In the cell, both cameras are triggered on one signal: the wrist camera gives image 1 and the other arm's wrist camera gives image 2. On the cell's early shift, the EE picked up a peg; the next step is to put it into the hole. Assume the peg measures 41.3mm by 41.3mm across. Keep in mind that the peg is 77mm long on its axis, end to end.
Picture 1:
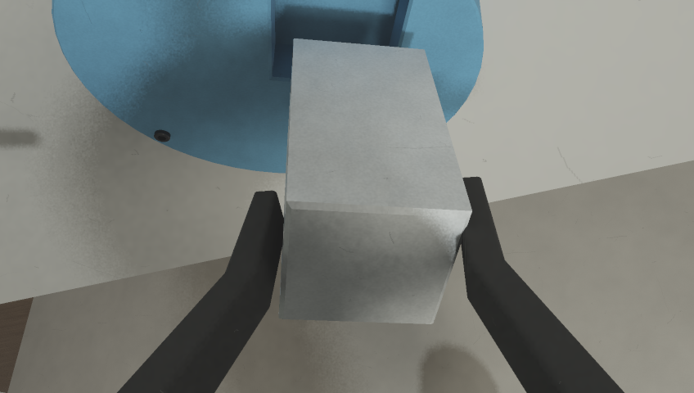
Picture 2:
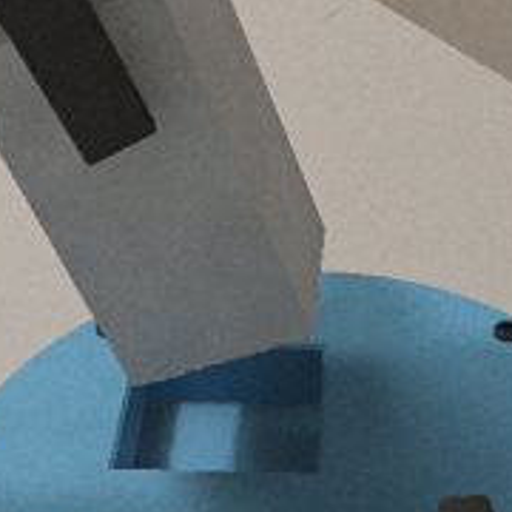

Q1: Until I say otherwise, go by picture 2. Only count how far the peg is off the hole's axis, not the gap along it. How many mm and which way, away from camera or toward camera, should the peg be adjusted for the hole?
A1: 6 mm toward the camera.
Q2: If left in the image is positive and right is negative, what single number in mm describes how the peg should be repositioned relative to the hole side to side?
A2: +4 mm
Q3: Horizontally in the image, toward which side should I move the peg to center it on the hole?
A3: The left.
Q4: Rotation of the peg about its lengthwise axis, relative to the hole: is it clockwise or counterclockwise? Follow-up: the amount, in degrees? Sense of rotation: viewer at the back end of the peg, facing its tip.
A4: 1.3° clockwise
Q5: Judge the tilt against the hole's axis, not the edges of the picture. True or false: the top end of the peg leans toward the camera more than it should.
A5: False
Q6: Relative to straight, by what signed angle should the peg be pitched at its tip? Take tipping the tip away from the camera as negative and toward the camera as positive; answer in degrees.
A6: -4.2°
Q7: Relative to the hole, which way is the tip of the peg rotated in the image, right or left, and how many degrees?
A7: Right, 20.2 degrees
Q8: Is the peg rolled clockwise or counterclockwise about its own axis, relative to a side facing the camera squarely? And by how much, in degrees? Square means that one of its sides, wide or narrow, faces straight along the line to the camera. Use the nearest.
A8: 20.1° clockwise
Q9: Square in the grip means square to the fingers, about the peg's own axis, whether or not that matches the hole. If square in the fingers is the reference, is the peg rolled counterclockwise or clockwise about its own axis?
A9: clockwise
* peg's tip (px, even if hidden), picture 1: (351, 98)
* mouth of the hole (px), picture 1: (335, 42)
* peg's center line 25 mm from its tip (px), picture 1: (355, 142)
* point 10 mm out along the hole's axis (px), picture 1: (334, 65)
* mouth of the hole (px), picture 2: (222, 403)
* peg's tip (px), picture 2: (233, 310)
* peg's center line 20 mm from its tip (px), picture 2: (197, 234)
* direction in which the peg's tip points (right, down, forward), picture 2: [0.39, 0.69, 0.61]
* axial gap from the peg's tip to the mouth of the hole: 2.1 cm
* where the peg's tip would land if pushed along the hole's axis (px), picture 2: (237, 385)
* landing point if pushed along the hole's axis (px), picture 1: (352, 50)
